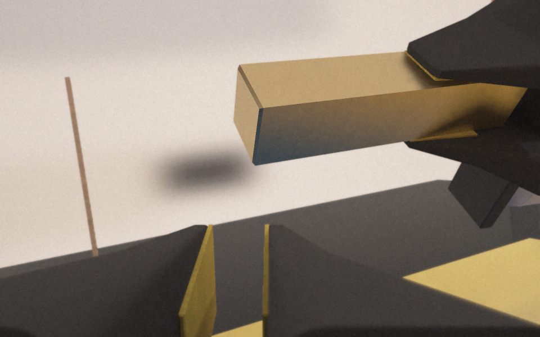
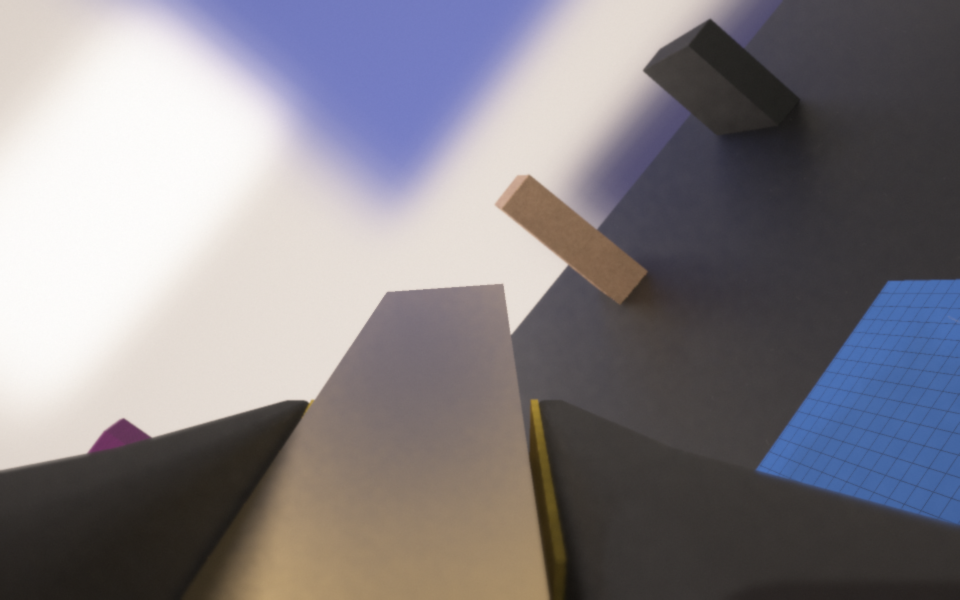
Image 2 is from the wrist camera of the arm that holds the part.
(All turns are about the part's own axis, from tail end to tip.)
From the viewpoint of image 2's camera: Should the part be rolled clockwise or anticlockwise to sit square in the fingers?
Clockwise

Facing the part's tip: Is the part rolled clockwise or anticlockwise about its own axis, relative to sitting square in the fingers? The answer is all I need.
Clockwise

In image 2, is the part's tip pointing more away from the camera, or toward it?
Away
